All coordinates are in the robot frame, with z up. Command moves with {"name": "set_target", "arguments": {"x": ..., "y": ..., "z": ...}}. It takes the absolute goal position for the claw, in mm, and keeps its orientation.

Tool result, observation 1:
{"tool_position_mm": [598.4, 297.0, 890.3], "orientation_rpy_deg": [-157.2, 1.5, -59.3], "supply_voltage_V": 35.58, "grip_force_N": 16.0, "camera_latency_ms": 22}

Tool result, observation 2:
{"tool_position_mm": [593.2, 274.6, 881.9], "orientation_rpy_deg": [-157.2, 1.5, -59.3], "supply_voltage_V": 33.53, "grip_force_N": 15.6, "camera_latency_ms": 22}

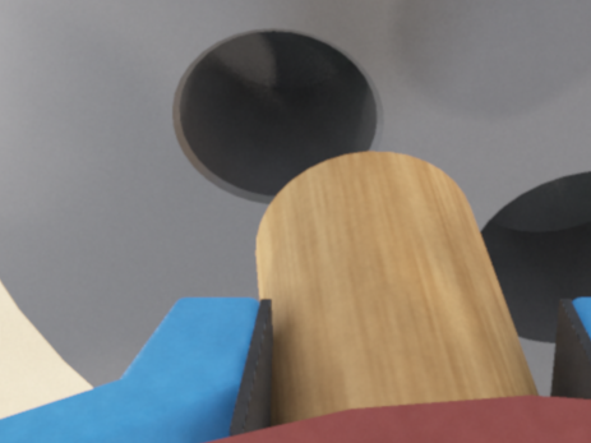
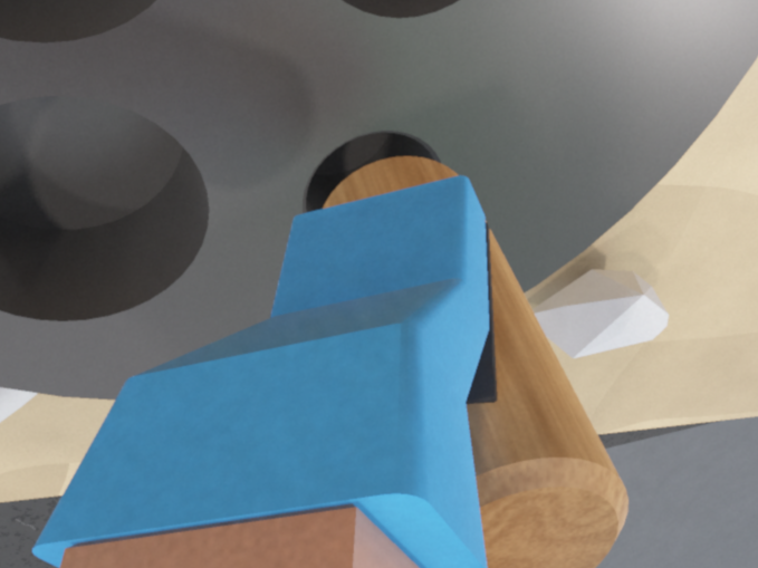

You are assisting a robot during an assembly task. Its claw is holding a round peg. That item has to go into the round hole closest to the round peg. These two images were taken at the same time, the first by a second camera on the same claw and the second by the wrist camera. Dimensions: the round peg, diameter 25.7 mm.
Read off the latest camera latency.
22 ms
